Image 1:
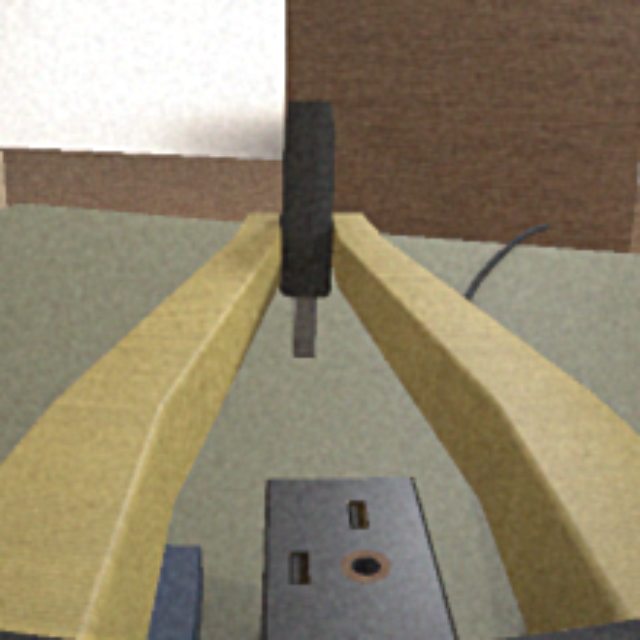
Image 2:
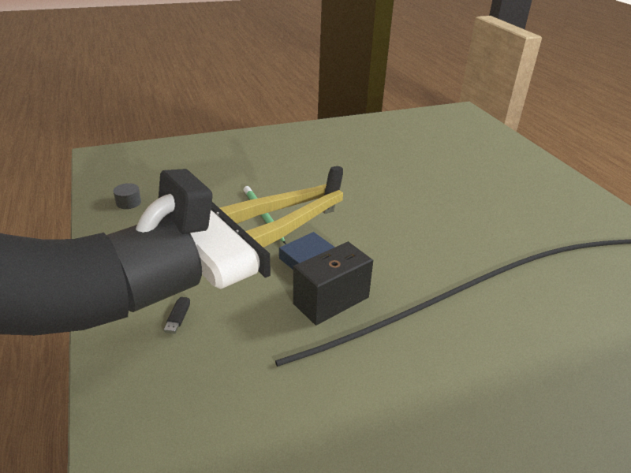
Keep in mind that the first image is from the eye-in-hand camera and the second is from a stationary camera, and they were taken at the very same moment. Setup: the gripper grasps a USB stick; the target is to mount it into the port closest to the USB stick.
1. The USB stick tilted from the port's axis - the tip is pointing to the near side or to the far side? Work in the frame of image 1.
near side
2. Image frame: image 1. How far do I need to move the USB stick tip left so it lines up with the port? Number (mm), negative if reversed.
0.1
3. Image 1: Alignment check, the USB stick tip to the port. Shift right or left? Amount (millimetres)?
left, 0.1 mm
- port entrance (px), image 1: (299,567)
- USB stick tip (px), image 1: (303,349)
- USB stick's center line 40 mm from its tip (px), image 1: (308,149)
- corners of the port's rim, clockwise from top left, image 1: (288,551), (309,551), (310,584), (289,584)
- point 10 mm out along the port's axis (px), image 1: (300,535)
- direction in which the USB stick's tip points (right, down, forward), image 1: [-0.02, 1.00, 0.07]
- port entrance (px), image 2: (325,256)
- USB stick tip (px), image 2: (328,211)
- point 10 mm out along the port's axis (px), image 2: (325,249)
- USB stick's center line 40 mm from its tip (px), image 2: (335,176)
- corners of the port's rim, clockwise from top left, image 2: (319,257), (328,253), (331,255), (322,259)
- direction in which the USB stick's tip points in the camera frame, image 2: [-0.16, 0.84, 0.51]
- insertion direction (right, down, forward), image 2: [-0.03, 0.81, 0.58]
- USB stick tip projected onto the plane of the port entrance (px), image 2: (325,256)
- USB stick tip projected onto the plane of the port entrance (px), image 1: (299,567)
